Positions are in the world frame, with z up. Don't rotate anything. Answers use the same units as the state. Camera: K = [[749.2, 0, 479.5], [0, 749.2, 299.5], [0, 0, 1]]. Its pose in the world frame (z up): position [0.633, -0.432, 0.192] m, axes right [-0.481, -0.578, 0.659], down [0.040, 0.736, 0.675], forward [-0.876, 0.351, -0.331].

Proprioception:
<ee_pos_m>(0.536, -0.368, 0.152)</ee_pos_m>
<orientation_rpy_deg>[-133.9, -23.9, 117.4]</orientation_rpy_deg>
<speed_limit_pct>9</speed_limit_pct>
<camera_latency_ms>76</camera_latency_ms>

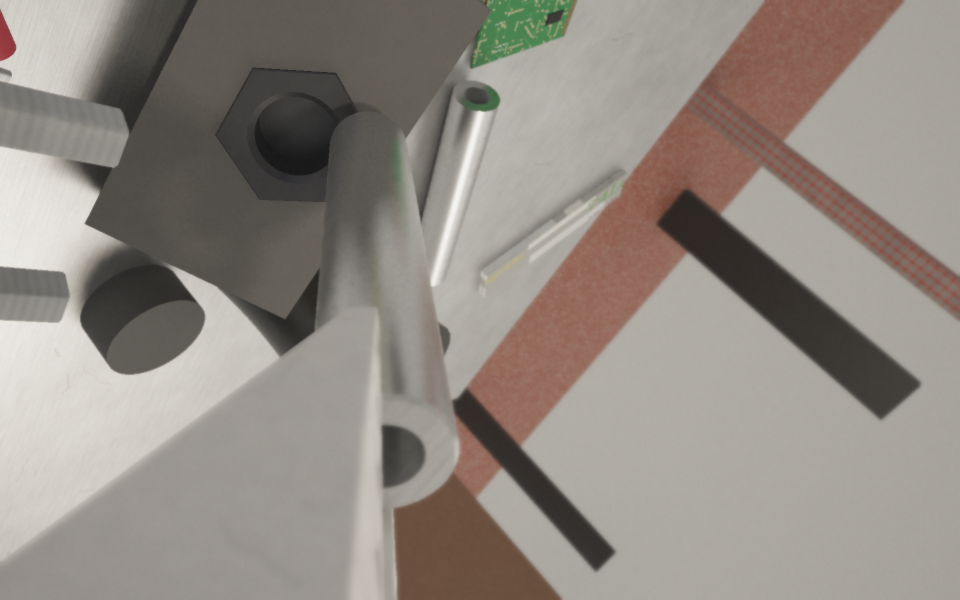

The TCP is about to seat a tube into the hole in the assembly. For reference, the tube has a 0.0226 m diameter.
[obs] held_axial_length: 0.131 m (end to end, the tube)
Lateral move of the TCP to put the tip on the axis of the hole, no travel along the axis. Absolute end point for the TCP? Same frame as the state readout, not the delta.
(0.548, -0.354, 0.140)
